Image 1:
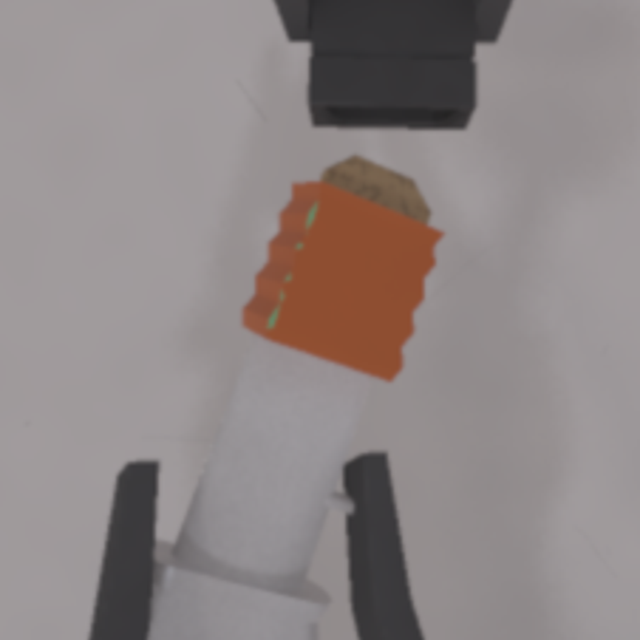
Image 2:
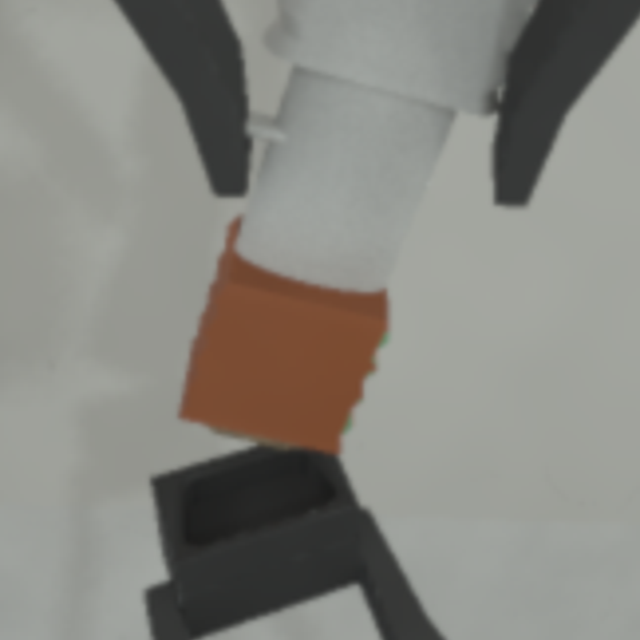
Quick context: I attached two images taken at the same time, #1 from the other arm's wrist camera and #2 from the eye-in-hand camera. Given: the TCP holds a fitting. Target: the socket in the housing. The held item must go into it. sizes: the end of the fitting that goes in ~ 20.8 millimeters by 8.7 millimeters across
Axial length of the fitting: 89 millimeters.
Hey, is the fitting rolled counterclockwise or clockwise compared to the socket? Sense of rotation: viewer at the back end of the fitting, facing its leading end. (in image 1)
clockwise
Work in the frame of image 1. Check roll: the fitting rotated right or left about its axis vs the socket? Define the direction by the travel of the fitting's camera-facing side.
right
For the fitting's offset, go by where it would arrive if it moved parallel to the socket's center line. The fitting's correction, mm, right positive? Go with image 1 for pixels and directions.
1.7 mm
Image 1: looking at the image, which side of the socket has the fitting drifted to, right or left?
left
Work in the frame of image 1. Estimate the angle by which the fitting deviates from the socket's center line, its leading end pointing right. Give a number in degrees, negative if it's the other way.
+18.4
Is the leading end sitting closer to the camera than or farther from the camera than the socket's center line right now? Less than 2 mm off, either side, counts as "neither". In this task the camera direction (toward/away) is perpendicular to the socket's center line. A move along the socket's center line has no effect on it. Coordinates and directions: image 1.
farther
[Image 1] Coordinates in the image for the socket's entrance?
(391, 118)
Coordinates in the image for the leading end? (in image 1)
(380, 167)
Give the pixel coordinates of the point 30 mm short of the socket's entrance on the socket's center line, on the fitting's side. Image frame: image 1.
(388, 300)
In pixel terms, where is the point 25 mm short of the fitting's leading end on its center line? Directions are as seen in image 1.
(330, 311)
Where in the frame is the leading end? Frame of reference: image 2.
(252, 430)
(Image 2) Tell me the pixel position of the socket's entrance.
(254, 490)
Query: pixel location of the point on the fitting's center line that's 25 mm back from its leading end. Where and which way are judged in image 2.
(297, 304)
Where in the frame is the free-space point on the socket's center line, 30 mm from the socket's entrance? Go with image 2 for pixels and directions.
(245, 360)
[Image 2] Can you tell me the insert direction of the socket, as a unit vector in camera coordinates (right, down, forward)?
[-0.04, 0.75, 0.66]
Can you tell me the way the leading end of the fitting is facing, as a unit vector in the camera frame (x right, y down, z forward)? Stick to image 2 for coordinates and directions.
[-0.31, 0.81, 0.50]
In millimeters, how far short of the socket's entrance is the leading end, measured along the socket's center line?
7.6 mm
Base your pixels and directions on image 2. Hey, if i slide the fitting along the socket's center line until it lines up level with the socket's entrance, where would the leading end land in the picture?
(254, 460)
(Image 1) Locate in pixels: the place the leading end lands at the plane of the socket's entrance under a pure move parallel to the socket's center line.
(381, 125)
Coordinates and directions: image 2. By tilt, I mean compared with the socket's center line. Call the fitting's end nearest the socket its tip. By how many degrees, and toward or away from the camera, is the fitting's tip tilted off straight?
6.9 degrees, toward the camera.
